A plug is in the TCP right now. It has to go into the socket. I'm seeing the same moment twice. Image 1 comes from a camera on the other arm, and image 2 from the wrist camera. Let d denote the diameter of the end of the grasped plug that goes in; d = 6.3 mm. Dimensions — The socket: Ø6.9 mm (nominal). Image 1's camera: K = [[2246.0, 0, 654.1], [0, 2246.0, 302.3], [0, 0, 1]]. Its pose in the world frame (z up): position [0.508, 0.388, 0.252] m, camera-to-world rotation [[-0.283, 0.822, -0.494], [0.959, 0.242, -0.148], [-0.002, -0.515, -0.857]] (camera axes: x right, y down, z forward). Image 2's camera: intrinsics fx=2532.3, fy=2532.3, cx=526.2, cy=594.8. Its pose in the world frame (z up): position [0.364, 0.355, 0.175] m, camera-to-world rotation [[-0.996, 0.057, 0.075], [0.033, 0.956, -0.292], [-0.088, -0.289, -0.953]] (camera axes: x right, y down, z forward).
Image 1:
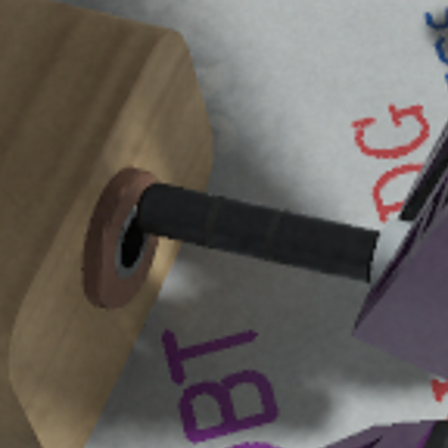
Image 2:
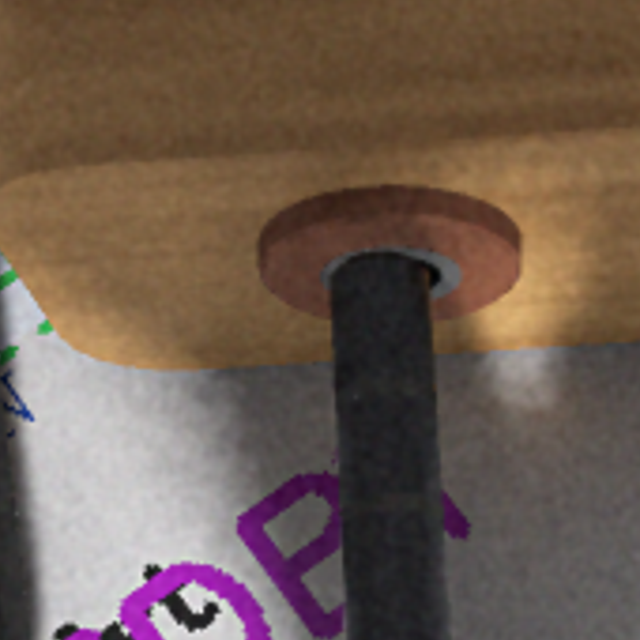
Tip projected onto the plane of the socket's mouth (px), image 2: (377, 220)
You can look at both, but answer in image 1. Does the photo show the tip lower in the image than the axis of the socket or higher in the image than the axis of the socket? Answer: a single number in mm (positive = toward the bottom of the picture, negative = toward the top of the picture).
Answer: -4.5
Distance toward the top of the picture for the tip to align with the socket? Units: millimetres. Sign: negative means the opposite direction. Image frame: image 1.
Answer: -4.5
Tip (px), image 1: (143, 206)
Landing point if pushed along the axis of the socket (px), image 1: (119, 199)
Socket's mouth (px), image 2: (391, 276)
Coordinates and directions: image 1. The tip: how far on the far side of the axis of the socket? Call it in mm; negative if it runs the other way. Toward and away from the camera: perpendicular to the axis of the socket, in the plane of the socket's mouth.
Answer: -7.4
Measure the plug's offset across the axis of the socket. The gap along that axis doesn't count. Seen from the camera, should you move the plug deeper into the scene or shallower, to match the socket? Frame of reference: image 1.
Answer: Deeper
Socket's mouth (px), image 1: (133, 241)
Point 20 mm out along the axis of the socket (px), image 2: (396, 560)
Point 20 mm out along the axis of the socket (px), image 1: (285, 280)
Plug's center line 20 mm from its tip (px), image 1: (303, 241)
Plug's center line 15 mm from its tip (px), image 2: (390, 488)
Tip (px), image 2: (378, 265)
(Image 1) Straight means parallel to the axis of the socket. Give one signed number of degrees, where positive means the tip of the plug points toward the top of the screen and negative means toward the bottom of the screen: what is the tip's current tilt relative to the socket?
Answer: -2
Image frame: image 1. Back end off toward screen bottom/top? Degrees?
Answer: Toward screen top, 2°
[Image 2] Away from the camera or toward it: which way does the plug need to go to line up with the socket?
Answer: away
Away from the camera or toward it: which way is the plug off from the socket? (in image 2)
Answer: toward
